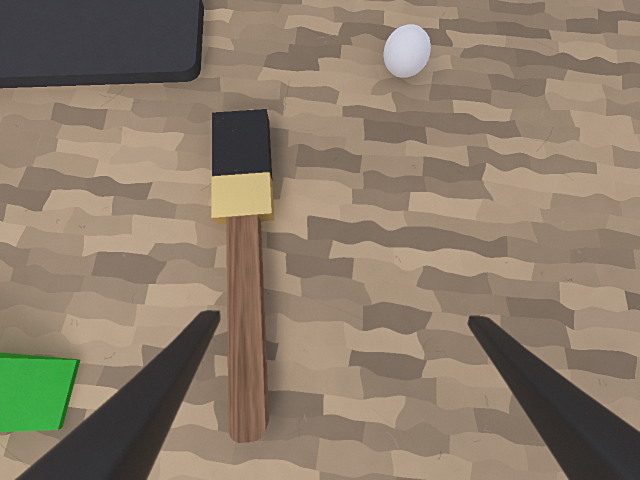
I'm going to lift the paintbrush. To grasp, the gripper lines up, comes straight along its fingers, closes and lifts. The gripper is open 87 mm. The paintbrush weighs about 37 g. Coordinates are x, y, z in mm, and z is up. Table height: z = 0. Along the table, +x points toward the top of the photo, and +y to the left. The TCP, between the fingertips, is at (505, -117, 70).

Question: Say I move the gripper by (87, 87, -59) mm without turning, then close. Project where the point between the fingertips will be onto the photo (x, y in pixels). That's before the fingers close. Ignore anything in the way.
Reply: (188, 169)

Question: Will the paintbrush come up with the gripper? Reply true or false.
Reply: false

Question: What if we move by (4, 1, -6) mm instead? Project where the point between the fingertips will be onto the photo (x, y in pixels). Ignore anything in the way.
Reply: (341, 306)

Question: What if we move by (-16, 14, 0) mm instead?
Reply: (304, 366)
